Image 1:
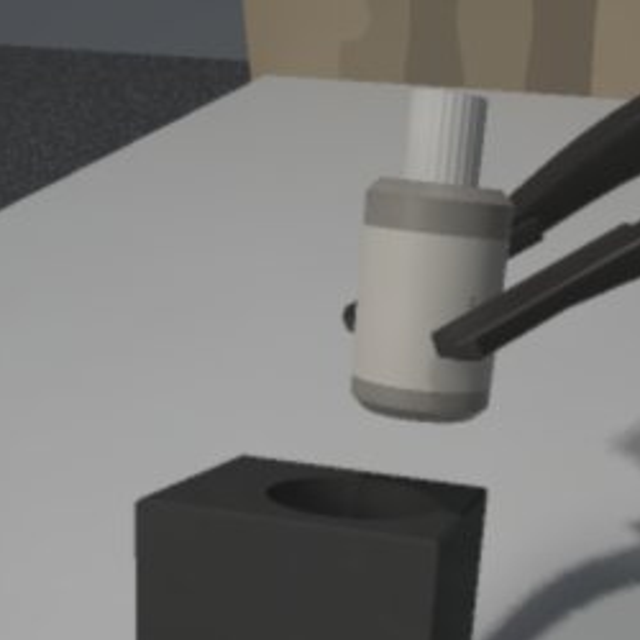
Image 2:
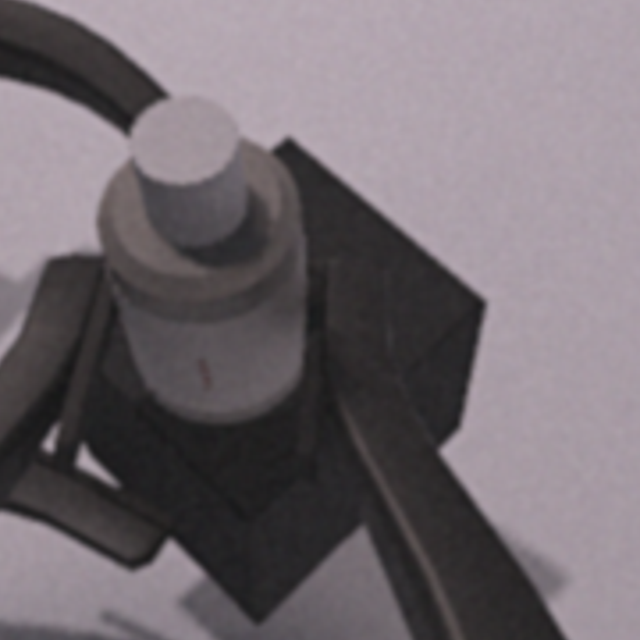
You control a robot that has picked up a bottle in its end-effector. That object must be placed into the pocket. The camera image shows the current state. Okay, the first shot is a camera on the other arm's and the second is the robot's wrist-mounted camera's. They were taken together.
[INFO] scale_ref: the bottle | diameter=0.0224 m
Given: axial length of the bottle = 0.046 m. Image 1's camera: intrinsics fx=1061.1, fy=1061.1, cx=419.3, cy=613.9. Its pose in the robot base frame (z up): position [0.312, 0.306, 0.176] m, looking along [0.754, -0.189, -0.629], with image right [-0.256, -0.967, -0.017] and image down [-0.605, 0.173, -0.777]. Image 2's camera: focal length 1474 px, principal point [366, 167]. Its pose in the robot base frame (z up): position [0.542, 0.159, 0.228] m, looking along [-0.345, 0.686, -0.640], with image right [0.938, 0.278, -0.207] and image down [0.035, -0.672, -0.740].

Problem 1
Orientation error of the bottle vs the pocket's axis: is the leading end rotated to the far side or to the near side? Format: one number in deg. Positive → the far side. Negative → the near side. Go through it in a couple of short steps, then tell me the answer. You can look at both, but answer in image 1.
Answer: If it were straight, the bottle would be seen about 82° from end-on
It's seen about 79° from end-on
Its tail end leans 82 - 79 = 3° to the near side, so its leading end points to the far side
So: 3
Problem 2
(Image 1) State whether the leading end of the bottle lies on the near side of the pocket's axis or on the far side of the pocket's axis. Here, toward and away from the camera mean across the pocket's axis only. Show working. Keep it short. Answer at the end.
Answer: Image 1: leading end at [418, 410], pocket at [353, 497]
Image 2: leading end at [224, 349], pocket at [239, 328]
Let g be the gap along the axis, d the offset away from image 1's camera, and s the offset to the right in image 1
s ≈ 9.5 mm
In image 1 it looks 14.7 mm out along the axis: 0.97 g + 0.23 d - 0.01 s = 14.7
In image 2 it looks -2.1 mm across the axis (right is positive): 0.8 d - 0.6 s = -2.1
Solving: g = 14.2 mm, d = 4.5 mm
So: Far side
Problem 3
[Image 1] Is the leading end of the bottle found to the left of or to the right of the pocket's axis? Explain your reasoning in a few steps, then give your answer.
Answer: Leading end at [418, 410], pocket at [353, 497]
Gap along the axis ≈ 14.1 mm
Pushed straight in, it lands at [411, 495]
Its miss has a component of 57.7 px right
Scale that way ≈ 6.11 px/mm
Offset = 57.7 / 6.11 = 9.4 mm
So: Right
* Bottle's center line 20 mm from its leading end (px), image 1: [431, 281]
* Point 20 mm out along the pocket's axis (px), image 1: [361, 371]
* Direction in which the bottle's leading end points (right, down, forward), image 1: [-0.10, 0.92, 0.37]
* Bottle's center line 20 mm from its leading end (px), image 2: [209, 269]
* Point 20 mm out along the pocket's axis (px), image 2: [233, 255]
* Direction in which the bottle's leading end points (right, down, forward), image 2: [0.01, 0.57, 0.82]
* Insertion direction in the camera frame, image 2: [-0.03, 0.56, 0.83]
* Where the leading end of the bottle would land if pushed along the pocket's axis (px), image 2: [229, 396]
